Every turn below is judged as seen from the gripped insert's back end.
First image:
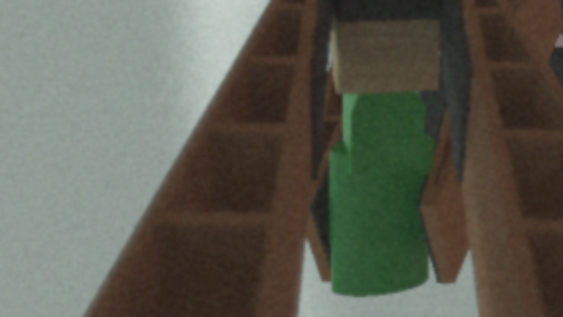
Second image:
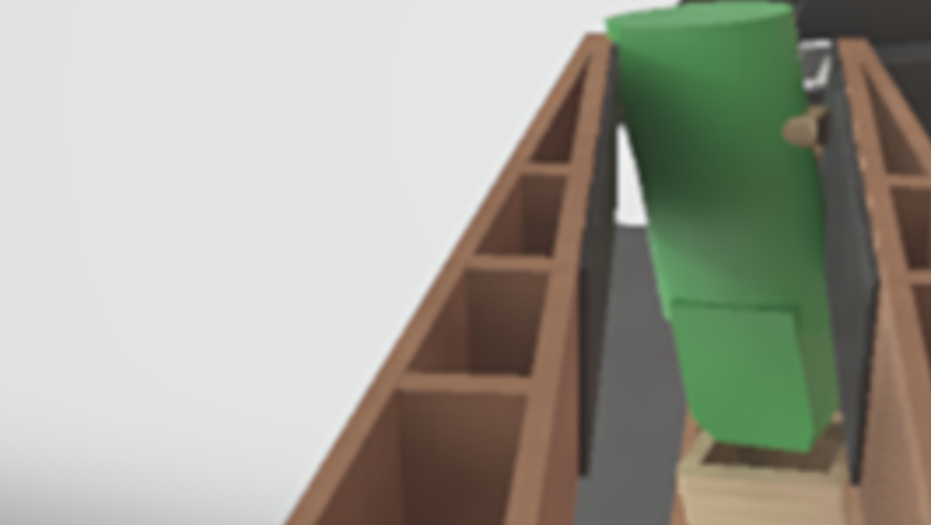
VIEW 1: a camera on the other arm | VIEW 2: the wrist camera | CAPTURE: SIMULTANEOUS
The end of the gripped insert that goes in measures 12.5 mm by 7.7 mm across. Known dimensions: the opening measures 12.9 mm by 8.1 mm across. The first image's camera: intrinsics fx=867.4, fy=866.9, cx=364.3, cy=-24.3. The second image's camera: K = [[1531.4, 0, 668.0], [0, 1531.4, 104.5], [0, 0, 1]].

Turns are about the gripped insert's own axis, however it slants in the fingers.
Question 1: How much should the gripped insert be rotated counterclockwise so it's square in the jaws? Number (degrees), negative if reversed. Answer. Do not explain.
28
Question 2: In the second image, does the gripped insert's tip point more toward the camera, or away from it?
Away
